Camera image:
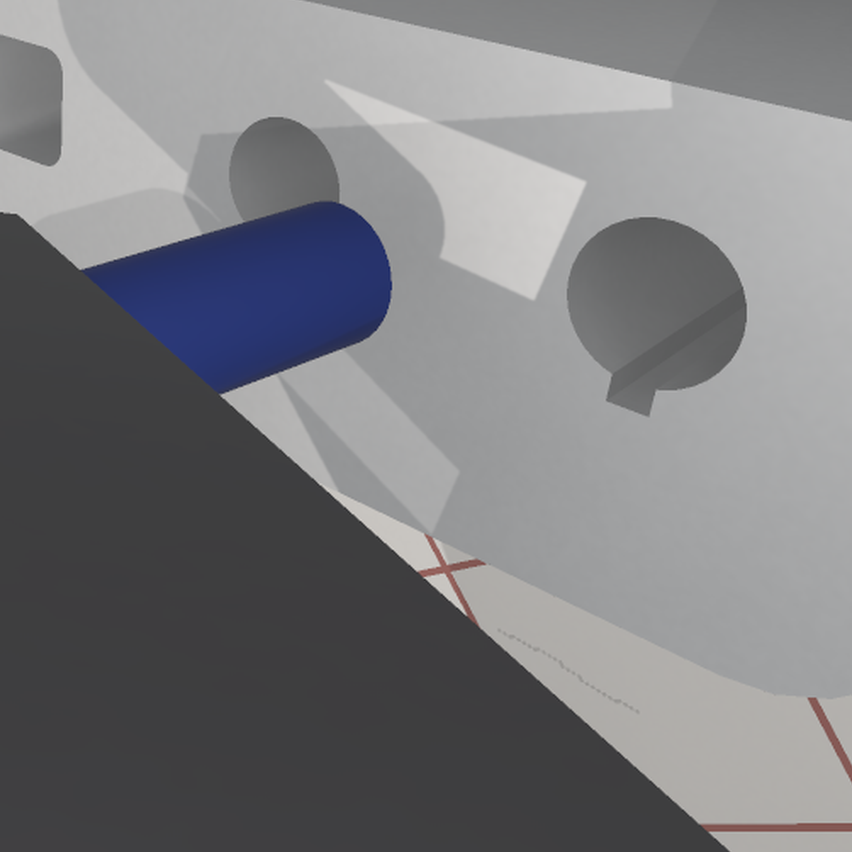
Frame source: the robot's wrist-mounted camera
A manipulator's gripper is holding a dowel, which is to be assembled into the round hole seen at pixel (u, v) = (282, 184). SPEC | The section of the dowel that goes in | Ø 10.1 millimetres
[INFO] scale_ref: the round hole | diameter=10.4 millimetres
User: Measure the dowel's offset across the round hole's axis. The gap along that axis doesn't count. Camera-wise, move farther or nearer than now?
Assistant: Farther

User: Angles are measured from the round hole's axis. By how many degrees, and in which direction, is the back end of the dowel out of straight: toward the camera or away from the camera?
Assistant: 3.0°, away from the camera

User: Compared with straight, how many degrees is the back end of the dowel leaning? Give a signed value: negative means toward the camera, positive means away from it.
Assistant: +3.0°

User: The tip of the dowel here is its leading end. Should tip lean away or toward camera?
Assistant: away

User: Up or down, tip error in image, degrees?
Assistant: Down 4.6°

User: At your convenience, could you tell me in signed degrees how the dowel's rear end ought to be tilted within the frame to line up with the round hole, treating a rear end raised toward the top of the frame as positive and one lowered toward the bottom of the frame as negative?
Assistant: -4.6°

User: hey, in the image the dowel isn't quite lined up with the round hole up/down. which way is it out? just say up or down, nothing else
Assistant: down

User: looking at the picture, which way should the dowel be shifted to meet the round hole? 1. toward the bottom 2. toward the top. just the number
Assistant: 2

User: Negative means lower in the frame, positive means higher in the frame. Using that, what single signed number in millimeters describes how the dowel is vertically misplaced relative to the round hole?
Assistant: -7.4 mm
